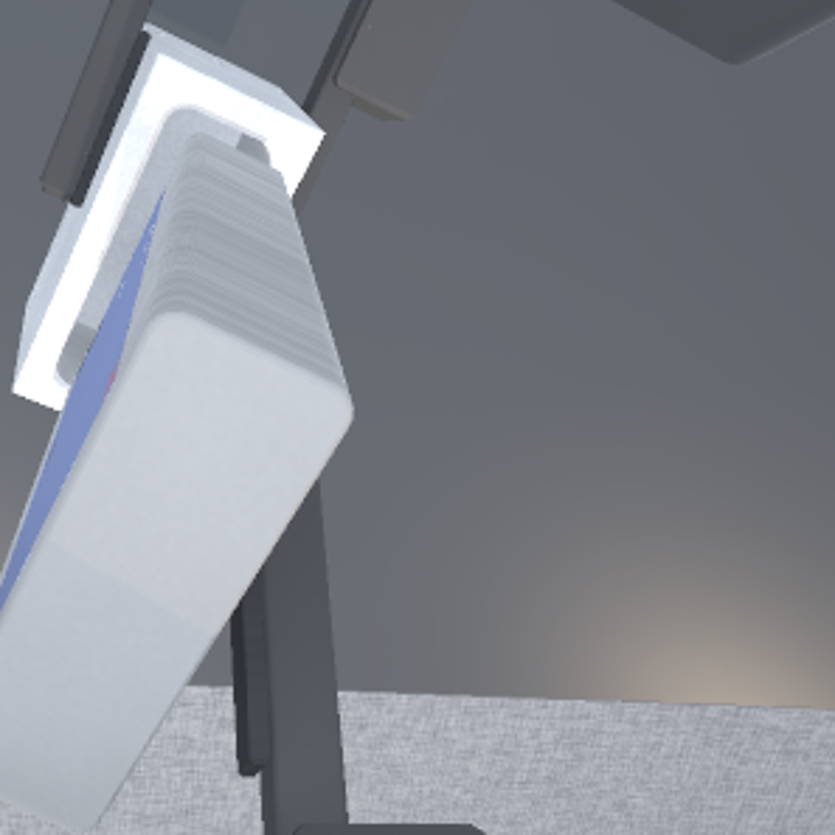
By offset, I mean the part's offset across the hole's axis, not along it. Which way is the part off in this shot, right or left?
It's off to the right.

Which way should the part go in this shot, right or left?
It should go left.

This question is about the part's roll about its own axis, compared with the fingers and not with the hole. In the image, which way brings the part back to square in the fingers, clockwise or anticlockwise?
anticlockwise

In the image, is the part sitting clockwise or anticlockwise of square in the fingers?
clockwise

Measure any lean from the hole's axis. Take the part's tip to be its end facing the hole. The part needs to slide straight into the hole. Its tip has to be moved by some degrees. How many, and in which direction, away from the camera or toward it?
4 degrees, toward the camera.

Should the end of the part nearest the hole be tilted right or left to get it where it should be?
left
